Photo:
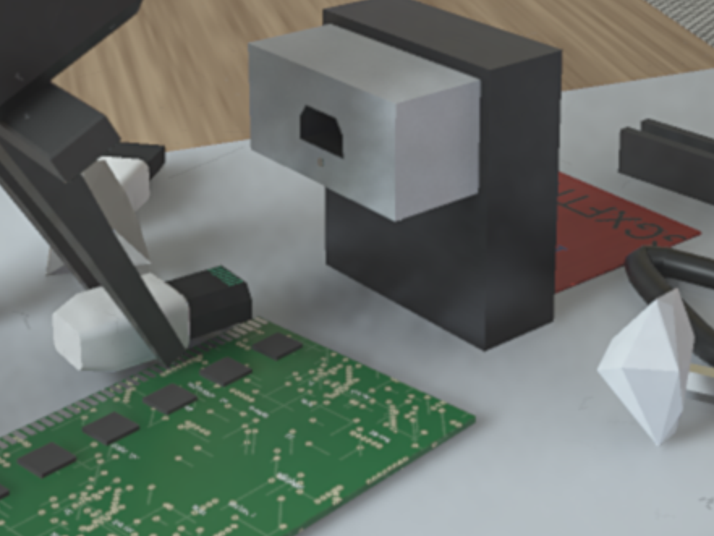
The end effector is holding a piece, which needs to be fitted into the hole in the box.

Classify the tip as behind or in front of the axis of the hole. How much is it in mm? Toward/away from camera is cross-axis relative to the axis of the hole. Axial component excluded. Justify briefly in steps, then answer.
Tip at [235, 289], hole at [321, 130]
Gap along the axis ≈ 12.0 mm
Pushed straight in, it lands at [281, 273]
Its miss has a component of 79.6 px away from the viewer
Scale that way ≈ 2.56 px/mm
Offset = 79.6 / 2.56 = 31.1 mm
Final answer: 31.1 mm behind

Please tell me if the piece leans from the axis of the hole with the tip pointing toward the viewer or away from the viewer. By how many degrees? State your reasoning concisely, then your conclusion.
If it were straight, the piece would be seen about 61° from end-on
It's seen about 64° from end-on
Its back end leans 64 - 61 = 3° away from the viewer, so its tip points toward the viewer
Final answer: 3° toward

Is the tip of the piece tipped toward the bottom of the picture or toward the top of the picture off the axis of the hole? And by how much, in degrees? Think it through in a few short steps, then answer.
Tip at [235, 289]
30 mm back along its center line: [104, 329]
If it were straight, that would be at [109, 334]
The difference has a component of 5.4 px toward the top of the picture
At about 5.01 px/mm, that's 5.4 / 5.01 = 1.1 mm
Its back end leans asin(1.1 / 30) = 2° that way, so its tip points toward the bottom of the picture
Final answer: 2° down

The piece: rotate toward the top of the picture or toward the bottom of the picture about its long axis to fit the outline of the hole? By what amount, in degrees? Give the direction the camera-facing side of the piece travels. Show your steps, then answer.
Across its tip, its midline runs from [234, 272] to [235, 306]
Matched to the hole, that would run from [234, 272] to [235, 306]
So it's rolled about 0°
Final answer: 0°

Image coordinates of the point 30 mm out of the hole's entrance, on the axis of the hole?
[195, 165]

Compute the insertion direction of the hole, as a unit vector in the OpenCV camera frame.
[0.73, -0.17, 0.66]

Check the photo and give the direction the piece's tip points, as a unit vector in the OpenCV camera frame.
[0.77, -0.15, 0.62]
